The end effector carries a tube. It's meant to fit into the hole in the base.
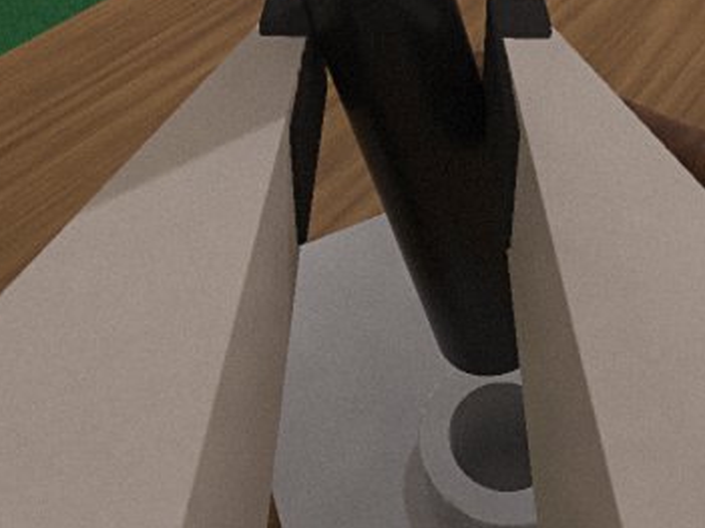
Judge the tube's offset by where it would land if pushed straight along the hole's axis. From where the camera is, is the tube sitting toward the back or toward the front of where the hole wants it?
back

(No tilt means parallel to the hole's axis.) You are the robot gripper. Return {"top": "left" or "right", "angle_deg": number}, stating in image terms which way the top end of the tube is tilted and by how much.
{"top": "left", "angle_deg": 9.2}

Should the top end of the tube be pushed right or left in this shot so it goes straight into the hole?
Right.

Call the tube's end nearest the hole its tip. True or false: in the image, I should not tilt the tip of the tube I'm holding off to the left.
False
